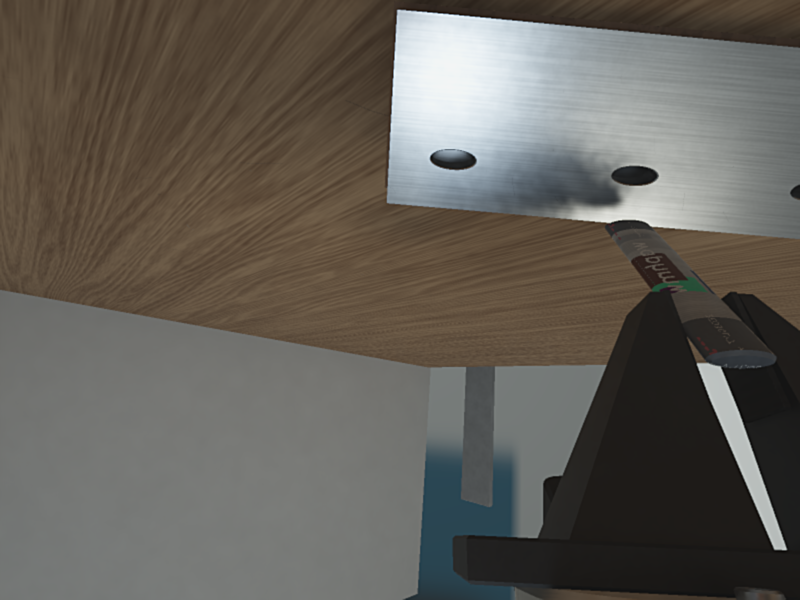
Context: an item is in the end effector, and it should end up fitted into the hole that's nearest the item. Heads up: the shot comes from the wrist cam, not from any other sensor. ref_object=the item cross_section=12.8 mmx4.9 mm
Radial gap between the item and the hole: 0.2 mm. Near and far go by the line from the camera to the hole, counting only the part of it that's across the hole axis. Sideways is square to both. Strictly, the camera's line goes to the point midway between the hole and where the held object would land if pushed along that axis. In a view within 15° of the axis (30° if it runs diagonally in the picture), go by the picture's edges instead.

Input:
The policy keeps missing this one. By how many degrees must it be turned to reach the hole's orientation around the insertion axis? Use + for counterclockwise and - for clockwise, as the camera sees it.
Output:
-4°
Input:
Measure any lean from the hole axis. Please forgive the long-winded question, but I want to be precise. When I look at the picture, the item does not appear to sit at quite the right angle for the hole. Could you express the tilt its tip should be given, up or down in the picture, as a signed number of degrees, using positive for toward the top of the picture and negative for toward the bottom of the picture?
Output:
-2°
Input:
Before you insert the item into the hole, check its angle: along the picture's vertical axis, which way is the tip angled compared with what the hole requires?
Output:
Up
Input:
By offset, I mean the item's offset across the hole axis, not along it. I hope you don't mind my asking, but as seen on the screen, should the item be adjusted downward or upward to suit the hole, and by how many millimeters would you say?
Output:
Upward, 11 mm
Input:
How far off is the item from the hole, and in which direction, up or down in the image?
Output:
11 mm down
